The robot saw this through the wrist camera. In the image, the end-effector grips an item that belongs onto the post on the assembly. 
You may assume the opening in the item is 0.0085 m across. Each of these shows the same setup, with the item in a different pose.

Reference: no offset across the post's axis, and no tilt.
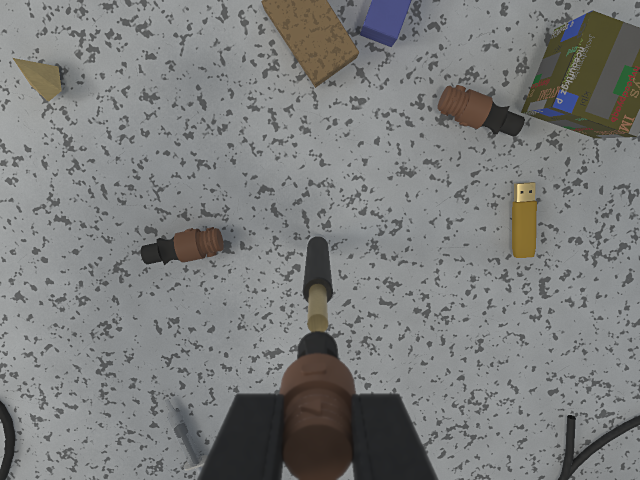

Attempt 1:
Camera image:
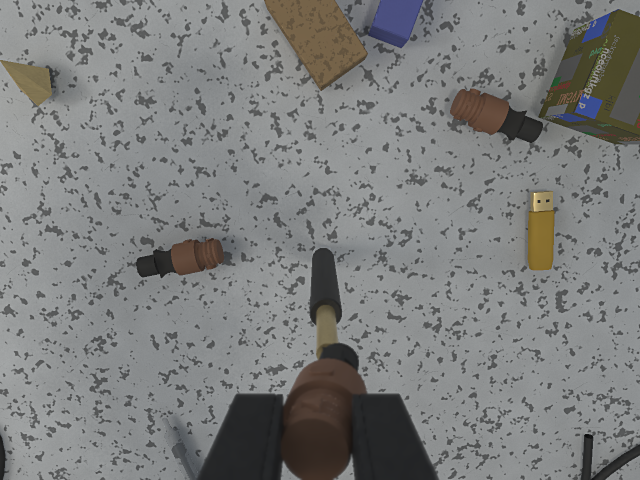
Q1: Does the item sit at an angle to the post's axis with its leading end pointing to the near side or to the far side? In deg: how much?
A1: Far side, 6°
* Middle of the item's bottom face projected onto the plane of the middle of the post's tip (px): (338, 354)

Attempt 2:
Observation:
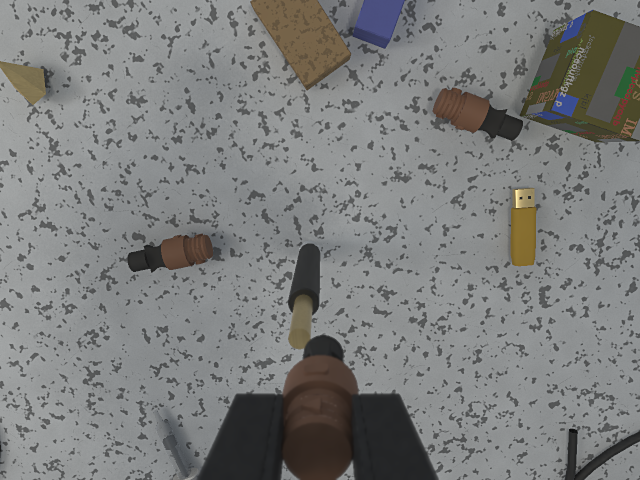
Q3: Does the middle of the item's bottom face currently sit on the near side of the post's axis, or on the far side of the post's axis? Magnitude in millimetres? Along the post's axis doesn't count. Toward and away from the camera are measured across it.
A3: Near side, 0.6 mm
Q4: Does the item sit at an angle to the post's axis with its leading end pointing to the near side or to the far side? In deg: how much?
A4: Far side, 1°
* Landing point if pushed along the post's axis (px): (323, 338)

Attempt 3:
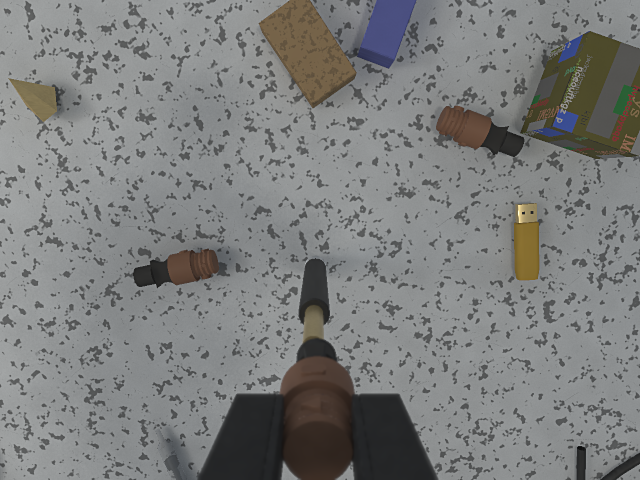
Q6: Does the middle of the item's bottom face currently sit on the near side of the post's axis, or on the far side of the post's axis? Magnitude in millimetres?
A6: Near side, 1.0 mm
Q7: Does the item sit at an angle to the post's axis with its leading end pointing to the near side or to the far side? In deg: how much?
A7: 0°
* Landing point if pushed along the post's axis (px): (316, 343)

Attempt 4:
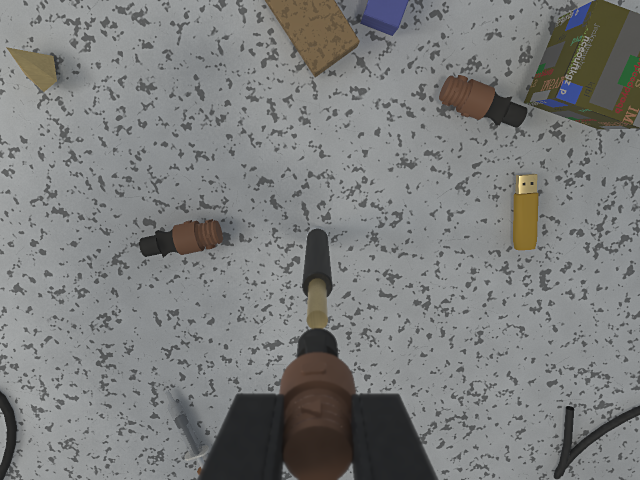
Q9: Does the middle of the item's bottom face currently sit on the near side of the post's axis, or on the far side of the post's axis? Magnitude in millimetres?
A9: 0.0 mm
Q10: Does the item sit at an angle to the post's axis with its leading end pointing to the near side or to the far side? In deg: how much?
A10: 0°
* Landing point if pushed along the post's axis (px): (317, 320)

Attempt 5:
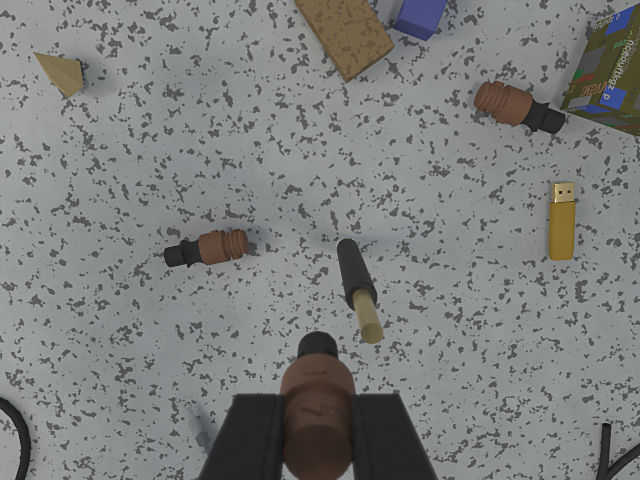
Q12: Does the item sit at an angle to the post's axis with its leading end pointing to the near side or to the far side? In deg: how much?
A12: 0°
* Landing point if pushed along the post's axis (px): (317, 336)

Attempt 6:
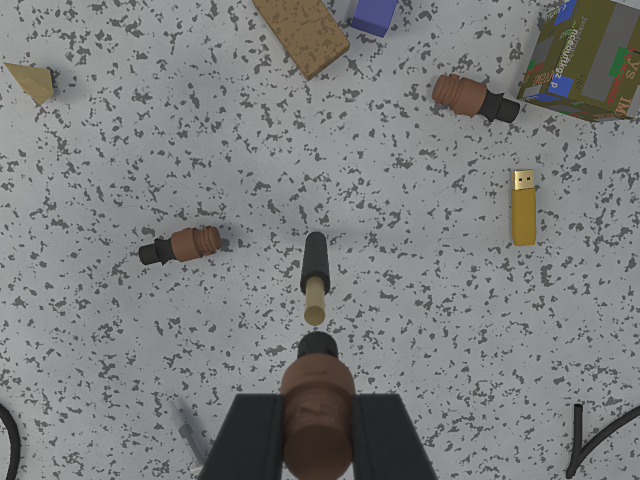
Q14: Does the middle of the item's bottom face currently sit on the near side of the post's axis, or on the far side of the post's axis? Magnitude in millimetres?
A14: Far side, 3.6 mm
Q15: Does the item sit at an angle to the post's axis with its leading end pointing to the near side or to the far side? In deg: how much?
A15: 0°
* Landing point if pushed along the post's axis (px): (317, 325)

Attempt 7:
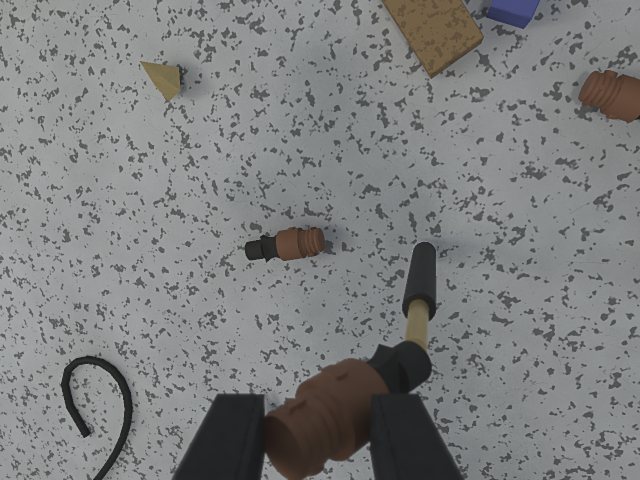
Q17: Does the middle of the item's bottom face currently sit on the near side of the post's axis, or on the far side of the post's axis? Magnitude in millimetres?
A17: Near side, 3.1 mm
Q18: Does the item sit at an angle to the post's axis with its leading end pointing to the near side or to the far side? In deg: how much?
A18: Near side, 4°
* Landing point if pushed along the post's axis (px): (415, 340)
